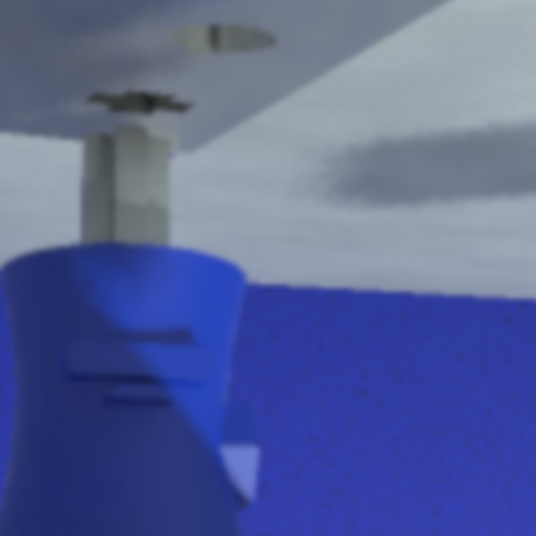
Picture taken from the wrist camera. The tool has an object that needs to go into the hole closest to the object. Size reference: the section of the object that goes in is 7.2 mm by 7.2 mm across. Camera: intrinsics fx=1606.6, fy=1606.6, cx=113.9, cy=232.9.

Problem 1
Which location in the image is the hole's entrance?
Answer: x=139, y=103
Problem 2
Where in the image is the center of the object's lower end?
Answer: x=126, y=140
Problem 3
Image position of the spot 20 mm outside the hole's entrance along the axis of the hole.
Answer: x=124, y=344
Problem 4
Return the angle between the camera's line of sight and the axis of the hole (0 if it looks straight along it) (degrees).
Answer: 78
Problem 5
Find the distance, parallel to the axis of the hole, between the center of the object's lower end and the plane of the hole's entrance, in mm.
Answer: 2.4 mm
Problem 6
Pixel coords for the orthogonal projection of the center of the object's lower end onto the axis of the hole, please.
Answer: x=137, y=131
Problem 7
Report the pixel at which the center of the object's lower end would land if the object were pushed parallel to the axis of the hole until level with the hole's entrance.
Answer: x=127, y=113
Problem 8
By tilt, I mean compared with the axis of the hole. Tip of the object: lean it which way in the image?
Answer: Right
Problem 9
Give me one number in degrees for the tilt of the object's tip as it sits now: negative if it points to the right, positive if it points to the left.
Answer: +2°
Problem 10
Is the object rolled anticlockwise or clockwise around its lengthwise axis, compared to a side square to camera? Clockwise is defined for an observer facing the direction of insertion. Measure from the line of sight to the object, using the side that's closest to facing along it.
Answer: Clockwise
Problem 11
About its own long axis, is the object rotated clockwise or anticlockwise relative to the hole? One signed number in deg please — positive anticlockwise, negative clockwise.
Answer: 6
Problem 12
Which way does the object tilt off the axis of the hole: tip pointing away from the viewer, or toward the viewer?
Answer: Away
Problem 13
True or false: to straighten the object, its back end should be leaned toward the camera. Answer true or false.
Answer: false
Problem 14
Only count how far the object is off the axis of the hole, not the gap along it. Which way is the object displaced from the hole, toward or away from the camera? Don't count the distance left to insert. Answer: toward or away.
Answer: away
